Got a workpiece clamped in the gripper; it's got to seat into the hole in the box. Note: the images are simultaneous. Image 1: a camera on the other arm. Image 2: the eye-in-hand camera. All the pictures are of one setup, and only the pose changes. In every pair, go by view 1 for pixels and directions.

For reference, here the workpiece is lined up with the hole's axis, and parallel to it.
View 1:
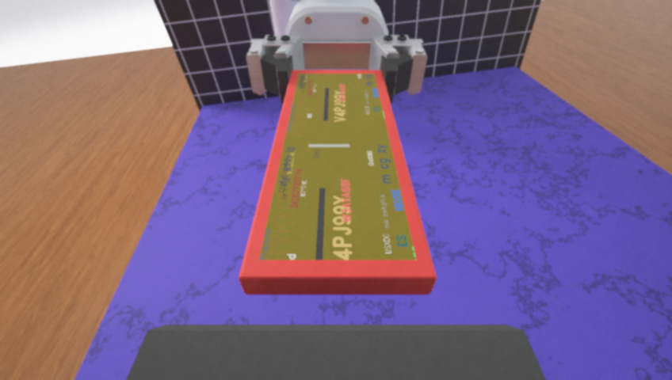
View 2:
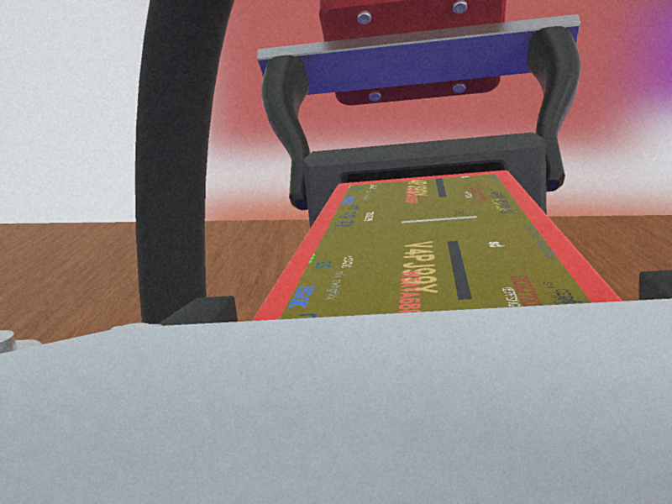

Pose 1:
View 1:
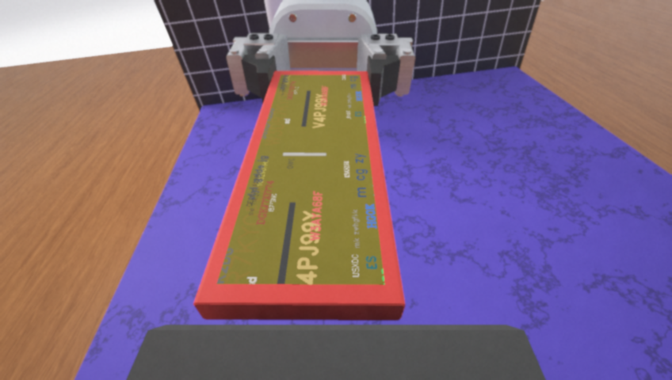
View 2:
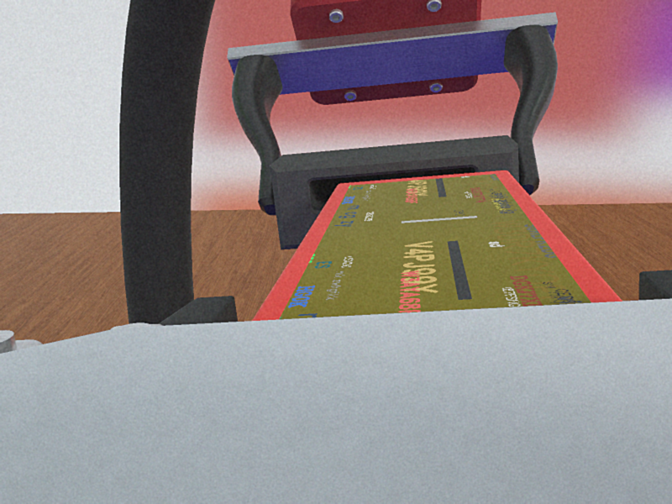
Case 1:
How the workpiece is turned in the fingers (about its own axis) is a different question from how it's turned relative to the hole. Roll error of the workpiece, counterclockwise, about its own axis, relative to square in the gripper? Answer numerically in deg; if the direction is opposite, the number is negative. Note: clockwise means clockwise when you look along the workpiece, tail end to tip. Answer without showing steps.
0

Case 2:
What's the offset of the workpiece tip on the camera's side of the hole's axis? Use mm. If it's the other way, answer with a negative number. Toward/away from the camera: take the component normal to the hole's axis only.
-1

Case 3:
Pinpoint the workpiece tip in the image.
(300, 312)

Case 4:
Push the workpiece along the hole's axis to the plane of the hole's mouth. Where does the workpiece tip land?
(297, 340)

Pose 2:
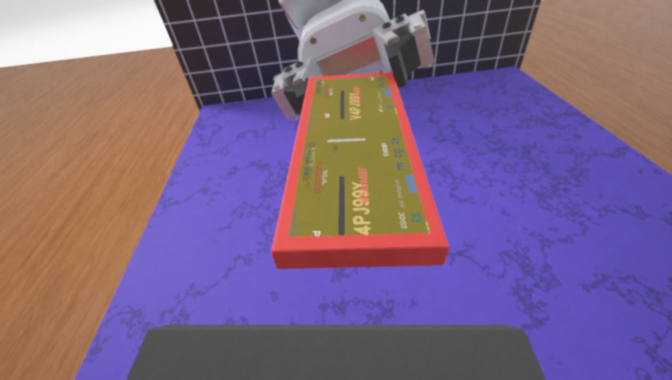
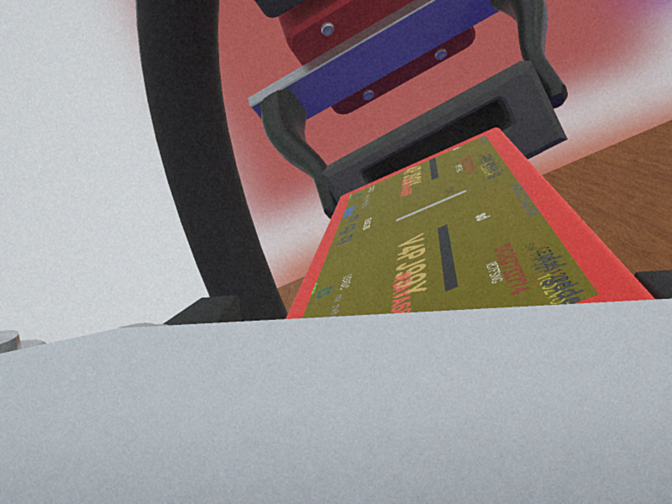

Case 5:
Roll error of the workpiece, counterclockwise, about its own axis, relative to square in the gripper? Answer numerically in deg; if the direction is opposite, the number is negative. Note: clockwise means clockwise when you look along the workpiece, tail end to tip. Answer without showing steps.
20

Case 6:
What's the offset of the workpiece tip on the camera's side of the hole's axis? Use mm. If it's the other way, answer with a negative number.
-3

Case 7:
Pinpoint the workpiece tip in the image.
(359, 258)

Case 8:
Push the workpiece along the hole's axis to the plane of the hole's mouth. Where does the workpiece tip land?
(364, 344)

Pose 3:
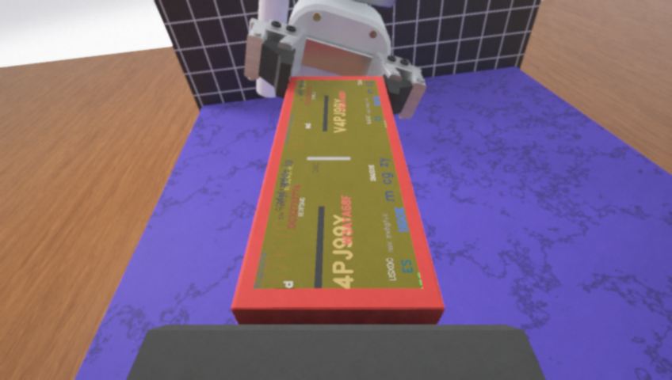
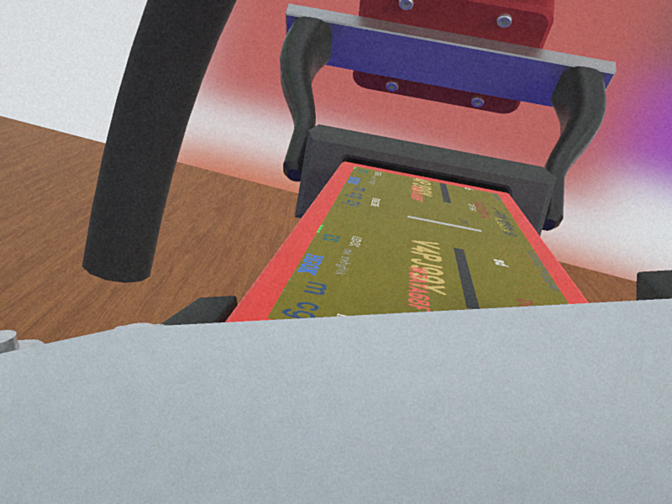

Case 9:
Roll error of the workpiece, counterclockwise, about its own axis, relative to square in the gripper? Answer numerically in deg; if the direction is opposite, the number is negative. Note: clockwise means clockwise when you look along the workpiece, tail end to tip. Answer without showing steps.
-16

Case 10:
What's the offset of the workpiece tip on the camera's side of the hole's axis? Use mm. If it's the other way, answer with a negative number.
0

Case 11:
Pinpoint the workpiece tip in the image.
(337, 317)

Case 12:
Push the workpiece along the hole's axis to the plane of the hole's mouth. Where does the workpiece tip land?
(338, 340)

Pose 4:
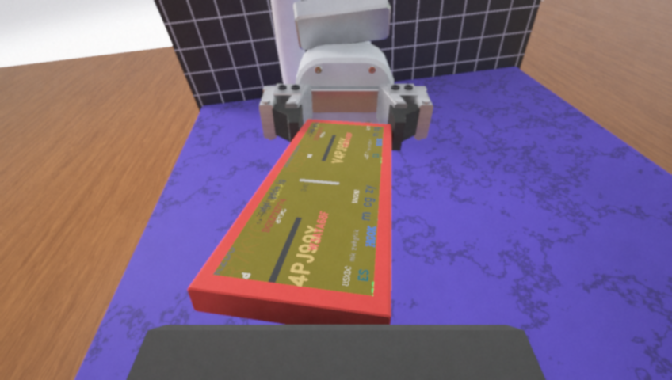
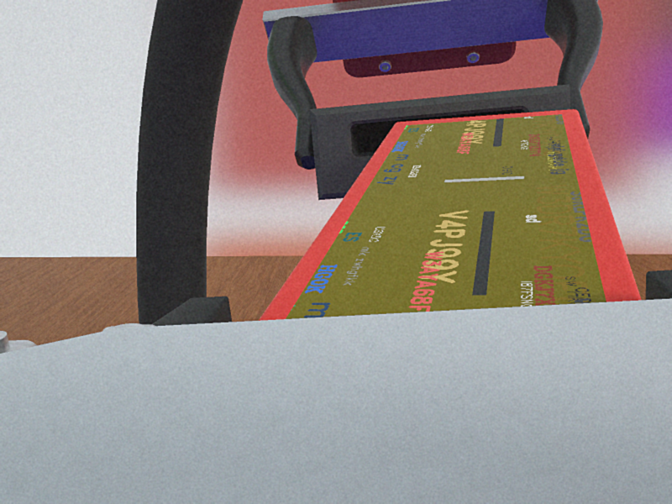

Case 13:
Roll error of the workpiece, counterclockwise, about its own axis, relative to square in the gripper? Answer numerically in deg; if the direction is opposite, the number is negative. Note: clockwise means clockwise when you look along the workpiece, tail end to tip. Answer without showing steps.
1

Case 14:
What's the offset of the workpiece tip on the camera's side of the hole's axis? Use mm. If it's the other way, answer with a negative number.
-1

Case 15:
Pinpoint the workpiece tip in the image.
(285, 314)

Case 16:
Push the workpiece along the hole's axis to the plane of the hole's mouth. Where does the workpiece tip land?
(282, 341)
